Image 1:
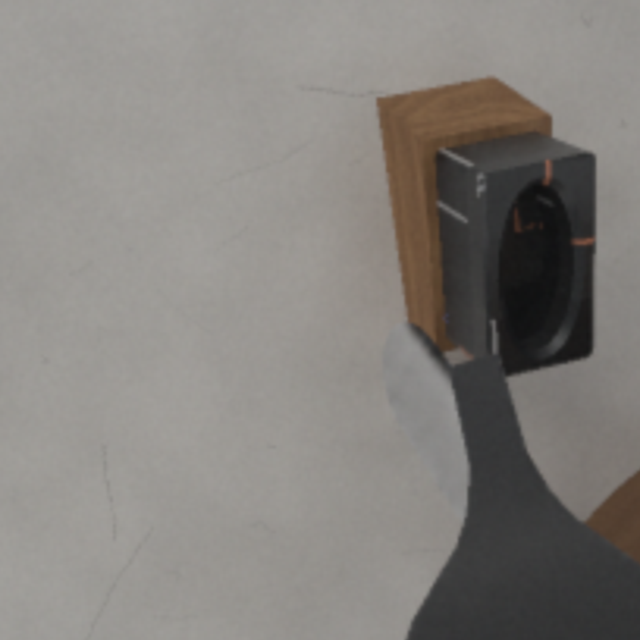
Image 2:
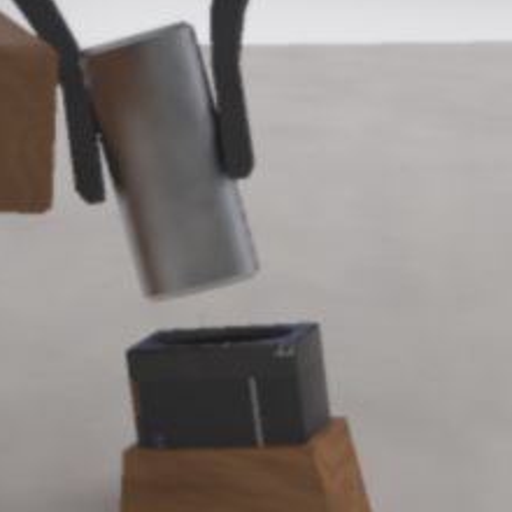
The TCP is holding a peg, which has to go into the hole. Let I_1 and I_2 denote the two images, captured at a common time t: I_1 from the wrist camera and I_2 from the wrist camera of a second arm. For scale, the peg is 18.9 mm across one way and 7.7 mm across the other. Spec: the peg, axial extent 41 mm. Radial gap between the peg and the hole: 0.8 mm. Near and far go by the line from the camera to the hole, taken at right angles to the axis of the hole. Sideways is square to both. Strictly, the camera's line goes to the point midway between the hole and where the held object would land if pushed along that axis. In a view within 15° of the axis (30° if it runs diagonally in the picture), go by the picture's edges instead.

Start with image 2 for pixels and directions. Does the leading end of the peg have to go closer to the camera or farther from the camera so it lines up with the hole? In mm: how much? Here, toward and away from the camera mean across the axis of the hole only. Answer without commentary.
Closer, 19.8 mm
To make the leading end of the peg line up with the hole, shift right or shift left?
Right
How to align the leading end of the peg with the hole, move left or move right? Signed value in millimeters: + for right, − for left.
1.8
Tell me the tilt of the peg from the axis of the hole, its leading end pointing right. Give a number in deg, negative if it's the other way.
8
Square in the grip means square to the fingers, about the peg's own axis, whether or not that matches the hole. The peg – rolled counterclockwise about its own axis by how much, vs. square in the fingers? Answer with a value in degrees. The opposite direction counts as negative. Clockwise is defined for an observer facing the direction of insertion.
0
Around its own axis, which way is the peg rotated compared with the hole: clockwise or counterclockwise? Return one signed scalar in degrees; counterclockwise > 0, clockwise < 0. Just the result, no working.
14
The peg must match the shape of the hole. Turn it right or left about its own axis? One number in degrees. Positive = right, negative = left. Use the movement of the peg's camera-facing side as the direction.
-14
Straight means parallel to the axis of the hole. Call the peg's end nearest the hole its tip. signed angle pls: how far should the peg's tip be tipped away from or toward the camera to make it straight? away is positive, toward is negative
+3°
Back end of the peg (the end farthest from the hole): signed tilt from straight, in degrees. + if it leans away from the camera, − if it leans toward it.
3°
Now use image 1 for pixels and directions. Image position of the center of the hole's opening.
[541, 272]
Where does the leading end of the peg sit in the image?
[415, 383]
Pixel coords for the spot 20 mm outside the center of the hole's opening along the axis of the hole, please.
[629, 328]
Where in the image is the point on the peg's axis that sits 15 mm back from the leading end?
[465, 455]
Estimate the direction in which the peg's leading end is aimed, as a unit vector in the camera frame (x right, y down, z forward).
[-0.27, -0.58, 0.77]
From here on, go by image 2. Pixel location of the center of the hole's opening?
[221, 335]
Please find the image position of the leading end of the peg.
[203, 289]
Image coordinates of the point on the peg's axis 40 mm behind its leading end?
[134, 41]
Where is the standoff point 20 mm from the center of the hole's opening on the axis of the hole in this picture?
[204, 200]
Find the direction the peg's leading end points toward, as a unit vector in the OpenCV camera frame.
[0.27, 0.96, 0.03]
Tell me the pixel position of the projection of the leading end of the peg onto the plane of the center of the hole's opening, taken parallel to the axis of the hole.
[206, 312]
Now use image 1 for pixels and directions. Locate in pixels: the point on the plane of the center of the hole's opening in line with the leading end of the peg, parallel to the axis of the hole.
[405, 372]
